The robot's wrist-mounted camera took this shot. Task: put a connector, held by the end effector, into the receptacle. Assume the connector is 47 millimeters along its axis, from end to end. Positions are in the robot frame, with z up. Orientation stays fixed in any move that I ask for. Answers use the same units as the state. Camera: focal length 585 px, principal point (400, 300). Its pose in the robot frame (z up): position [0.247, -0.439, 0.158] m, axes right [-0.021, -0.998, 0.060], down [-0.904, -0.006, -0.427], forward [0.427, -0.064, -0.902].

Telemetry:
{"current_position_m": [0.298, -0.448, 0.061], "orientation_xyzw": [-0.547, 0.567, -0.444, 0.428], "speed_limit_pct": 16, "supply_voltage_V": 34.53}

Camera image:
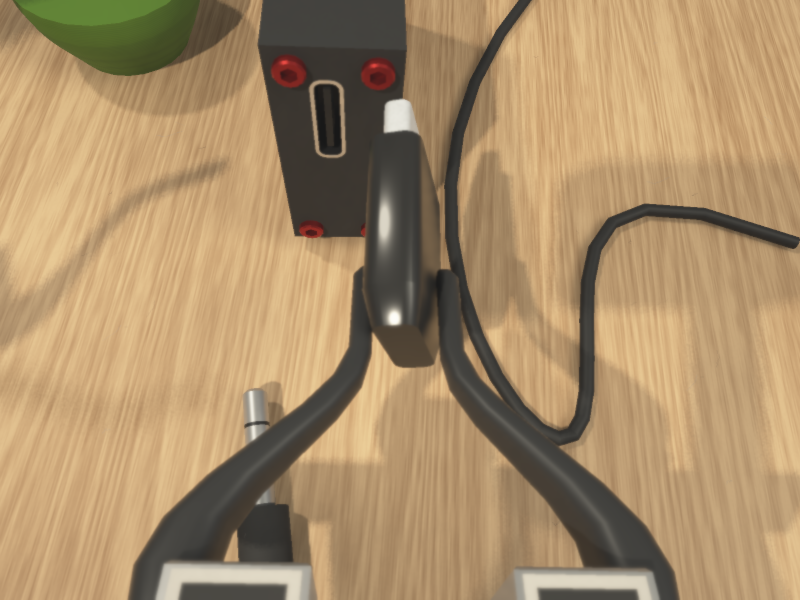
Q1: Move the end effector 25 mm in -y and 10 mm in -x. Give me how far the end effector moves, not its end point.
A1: [-0.010, -0.025, 0.000]

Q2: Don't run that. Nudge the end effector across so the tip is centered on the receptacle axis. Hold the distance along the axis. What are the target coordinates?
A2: [0.298, -0.431, 0.054]
